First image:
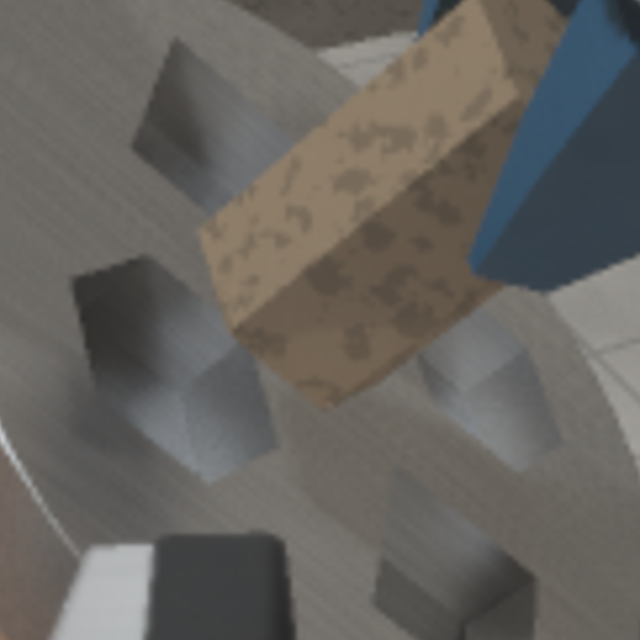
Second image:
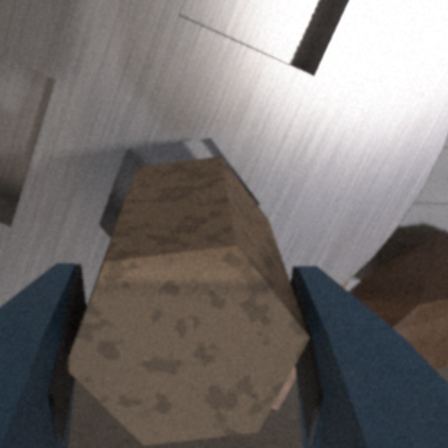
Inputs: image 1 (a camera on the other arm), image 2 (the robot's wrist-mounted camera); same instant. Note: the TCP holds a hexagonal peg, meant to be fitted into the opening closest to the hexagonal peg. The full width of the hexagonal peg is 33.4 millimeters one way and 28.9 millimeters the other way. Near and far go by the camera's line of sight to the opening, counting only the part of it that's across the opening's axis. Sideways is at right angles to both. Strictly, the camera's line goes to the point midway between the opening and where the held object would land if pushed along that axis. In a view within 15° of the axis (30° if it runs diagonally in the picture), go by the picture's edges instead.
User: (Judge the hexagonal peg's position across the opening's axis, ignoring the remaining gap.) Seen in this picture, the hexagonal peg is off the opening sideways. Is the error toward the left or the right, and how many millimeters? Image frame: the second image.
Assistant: Toward the right, 2.3 mm

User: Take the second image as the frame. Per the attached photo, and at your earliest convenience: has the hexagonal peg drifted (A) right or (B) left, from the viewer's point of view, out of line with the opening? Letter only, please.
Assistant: A

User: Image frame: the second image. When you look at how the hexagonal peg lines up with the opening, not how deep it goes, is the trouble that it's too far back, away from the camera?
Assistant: No

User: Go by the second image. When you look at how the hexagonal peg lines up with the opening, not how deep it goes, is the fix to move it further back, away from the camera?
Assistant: Yes

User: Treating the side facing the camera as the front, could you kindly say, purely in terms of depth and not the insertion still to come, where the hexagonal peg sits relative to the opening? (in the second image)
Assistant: In front of it
